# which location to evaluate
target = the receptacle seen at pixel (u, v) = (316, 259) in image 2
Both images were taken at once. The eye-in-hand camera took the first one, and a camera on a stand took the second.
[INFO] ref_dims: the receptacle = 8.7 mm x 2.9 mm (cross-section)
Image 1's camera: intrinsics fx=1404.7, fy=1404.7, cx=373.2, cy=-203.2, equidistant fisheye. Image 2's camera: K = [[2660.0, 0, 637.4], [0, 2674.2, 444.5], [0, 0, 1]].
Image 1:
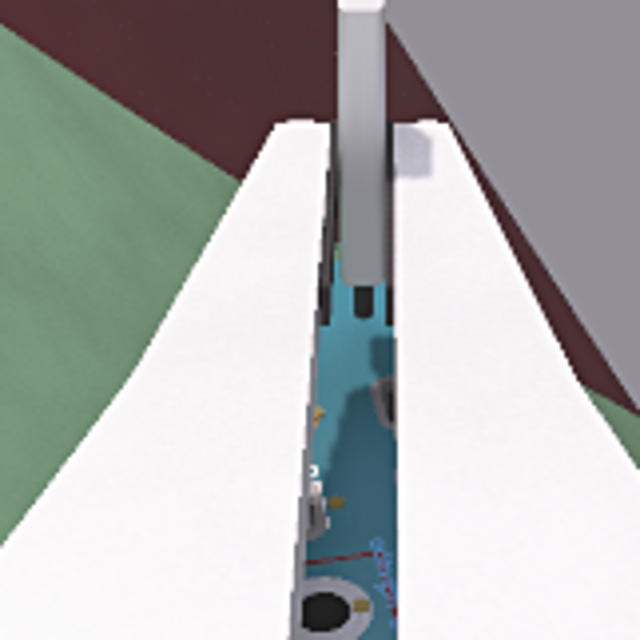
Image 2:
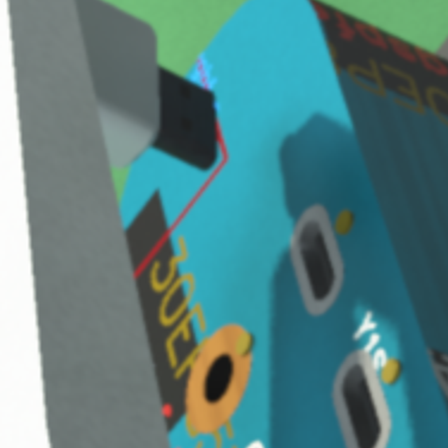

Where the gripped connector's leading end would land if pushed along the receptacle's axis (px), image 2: [274, 159]
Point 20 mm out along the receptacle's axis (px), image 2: [103, 176]
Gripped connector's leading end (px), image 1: [364, 303]
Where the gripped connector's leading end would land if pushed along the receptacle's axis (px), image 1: [365, 340]

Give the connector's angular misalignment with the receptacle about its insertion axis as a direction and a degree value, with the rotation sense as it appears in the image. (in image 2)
clockwise 11 deg

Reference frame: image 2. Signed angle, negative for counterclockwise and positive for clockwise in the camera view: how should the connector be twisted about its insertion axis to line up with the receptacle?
-11°
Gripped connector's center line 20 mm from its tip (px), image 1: [362, 177]
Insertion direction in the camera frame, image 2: [0.74, 0.27, 0.62]
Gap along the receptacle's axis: 6.5 mm
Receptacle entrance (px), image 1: [394, 402]

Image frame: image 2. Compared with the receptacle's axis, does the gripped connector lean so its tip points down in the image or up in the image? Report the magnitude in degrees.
Down, 3°

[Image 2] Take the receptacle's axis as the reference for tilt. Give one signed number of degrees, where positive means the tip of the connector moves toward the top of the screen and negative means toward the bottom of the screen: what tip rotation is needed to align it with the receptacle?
3
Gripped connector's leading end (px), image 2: [210, 132]
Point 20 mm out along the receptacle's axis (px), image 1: [389, 282]
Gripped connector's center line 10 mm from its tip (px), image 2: [108, 83]

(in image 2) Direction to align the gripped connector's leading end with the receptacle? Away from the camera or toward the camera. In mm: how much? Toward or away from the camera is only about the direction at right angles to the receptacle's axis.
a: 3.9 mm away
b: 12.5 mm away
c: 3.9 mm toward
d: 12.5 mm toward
d

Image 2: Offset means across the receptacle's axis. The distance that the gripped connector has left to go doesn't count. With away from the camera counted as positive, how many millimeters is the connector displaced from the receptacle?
12.5 mm

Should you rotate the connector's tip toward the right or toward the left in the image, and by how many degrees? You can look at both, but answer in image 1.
Toward the right, 2°

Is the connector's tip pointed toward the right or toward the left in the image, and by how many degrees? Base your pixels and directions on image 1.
Toward the left, 2°
